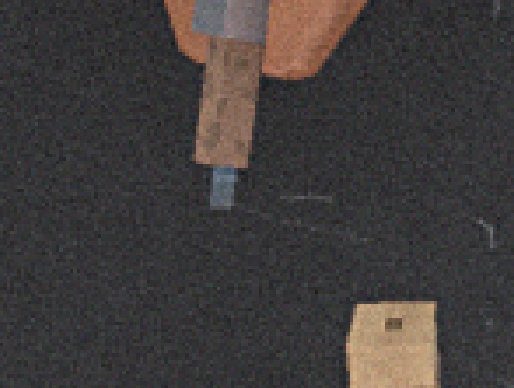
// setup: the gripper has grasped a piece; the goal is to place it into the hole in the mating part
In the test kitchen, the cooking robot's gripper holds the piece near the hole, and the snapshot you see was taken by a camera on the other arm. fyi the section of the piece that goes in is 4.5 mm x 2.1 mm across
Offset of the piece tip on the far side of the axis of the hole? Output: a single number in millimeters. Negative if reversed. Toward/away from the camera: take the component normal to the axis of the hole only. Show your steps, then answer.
Tip at (215, 206), hole at (392, 322)
Gap along the axis ≈ 20.0 mm
Pushed straight in, it lands at (234, 327)
Its miss has a component of 12.7 px further from the camera
Scale that way ≈ 2.74 px/mm
Offset = 12.7 / 2.74 = 4.6 mm
So: 4.6
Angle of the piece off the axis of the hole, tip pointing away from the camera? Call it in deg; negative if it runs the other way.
-11
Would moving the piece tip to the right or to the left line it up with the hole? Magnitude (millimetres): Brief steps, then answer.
Tip at (215, 206), hole at (392, 322)
Gap along the axis ≈ 20.0 mm
Pushed straight in, it lands at (234, 327)
Its miss has a component of 157.9 px to the left
Scale that way ≈ 6.46 px/mm
Offset = 157.9 / 6.46 = 24.4 mm
So: Right, 24.4 mm
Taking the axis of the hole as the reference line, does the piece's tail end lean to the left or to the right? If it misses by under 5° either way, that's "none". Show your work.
Tip at (215, 206)
20 mm back along its center line: (233, 68)
If it were straight, that would be at (194, 69)
The difference has a component of 36.9 px to the right
At about 7.15 px/mm, that's 36.9 / 7.15 = 5.2 mm
Its tail end leans asin(5.2 / 20) = 15° that way, so its tip points to the left
So: Right
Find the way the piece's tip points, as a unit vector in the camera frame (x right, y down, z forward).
[-0.17, 0.96, 0.23]
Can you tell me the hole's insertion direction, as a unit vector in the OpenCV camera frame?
[0.07, 0.89, 0.44]
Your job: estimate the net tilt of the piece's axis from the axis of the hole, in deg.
19°
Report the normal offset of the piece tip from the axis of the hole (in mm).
24.9 mm
